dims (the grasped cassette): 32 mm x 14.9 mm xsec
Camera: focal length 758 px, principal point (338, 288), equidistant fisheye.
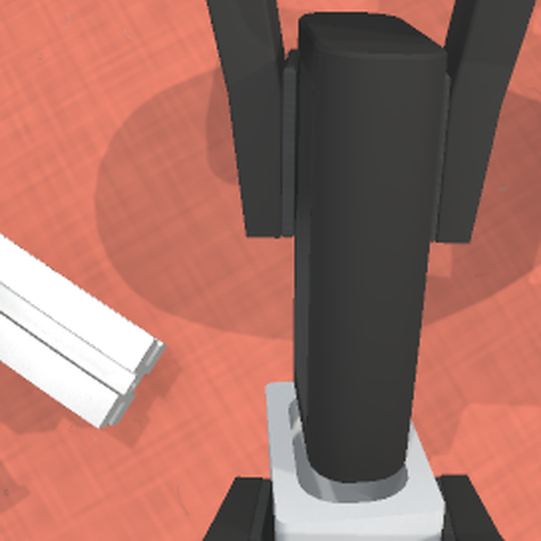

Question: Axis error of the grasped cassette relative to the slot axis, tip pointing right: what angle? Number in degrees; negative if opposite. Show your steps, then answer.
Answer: Tip at (346, 416)
50 mm back along its center line: (361, 111)
If it were straight, that would be at (347, 100)
The difference has a component of 13.6 px right
At about 7.46 px/mm, that's 13.6 / 7.46 = 1.8 mm
Its back end leans asin(1.8 / 50) = 2° that way, so its tip points left
Answer: -2

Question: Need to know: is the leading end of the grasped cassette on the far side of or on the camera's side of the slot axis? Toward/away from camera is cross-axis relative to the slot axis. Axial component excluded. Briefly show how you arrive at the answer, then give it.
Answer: Tip at (346, 416), slot at (344, 439)
Gap along the axis ≈ 2.3 mm
Pushed straight in, it lands at (345, 428)
Its miss has a component of 10.5 px away from the camera
Scale that way ≈ 3.31 px/mm
Offset = 10.5 / 3.31 = 3.2 mm
Answer: far side

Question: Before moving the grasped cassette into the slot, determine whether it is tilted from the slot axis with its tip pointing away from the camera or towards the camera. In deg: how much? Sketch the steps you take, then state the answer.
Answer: If it were straight, the grasped cassette would be seen about 59° from end-on
It's seen about 51° from end-on
Its back end leans 59 - 51 = 8° towards the camera, so its tip points away from the camera
Answer: 8° away

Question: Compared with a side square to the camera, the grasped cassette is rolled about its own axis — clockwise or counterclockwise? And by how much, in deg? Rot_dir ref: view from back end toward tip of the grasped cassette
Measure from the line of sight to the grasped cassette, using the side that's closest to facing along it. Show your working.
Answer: Across its tip, its midline runs from (303, 419) to (388, 413)
Square to the camera, that would run from (302, 414) to (389, 418)
So it's rolled about 11° counterclockwise
Answer: 11° counterclockwise

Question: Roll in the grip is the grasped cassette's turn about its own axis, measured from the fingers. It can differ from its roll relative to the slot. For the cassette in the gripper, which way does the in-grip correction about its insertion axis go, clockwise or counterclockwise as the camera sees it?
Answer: clockwise

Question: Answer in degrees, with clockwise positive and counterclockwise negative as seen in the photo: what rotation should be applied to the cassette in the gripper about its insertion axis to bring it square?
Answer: +8°

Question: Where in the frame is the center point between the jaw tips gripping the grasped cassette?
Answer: (357, 220)

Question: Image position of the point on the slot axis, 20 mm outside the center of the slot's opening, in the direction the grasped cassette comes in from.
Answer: (344, 324)

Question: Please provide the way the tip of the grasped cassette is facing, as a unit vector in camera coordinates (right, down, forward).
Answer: [-0.04, 0.87, 0.49]

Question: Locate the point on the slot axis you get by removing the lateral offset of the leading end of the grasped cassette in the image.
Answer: (344, 426)
